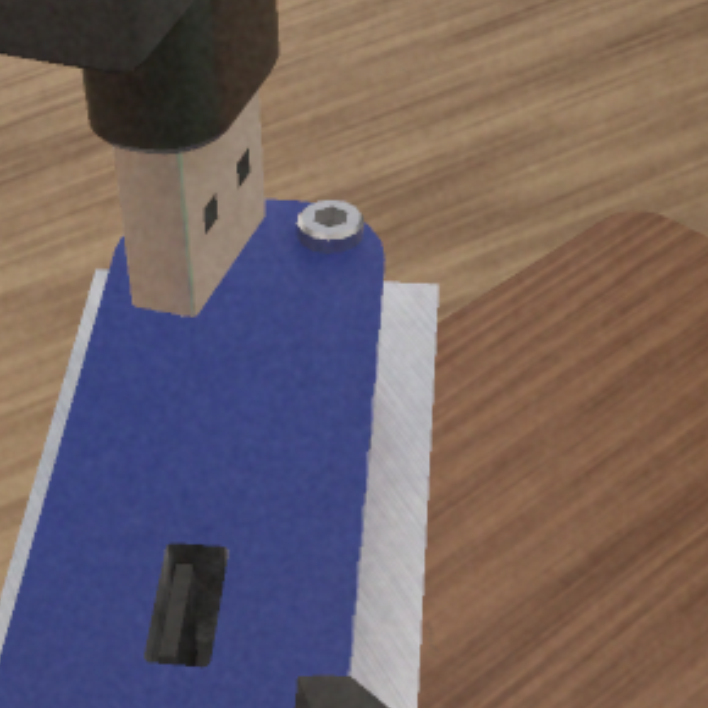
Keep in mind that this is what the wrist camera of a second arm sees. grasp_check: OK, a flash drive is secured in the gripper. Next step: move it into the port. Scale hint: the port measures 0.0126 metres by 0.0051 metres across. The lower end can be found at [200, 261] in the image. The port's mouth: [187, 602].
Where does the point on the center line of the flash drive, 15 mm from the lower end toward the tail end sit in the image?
[182, 46]
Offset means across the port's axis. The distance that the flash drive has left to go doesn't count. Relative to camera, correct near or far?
Near
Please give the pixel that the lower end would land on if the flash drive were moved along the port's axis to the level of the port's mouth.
[211, 565]
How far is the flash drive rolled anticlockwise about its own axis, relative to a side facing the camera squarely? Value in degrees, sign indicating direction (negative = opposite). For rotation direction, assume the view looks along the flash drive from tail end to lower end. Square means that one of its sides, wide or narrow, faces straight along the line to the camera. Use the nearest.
-26.2
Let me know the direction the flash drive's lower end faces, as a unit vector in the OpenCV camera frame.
[0.12, 0.69, 0.71]
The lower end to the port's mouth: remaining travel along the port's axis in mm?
29 mm
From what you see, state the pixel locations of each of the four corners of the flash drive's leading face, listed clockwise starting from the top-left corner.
[205, 206], [266, 216], [195, 321], [131, 308]
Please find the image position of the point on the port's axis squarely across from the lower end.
[171, 299]
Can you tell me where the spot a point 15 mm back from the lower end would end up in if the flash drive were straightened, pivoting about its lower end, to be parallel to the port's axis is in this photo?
[193, 48]
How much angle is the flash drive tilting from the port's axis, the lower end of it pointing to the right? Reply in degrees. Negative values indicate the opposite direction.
2.5
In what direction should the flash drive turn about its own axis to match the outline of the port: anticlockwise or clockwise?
anticlockwise
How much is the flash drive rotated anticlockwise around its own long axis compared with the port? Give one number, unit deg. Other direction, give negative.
-15.8
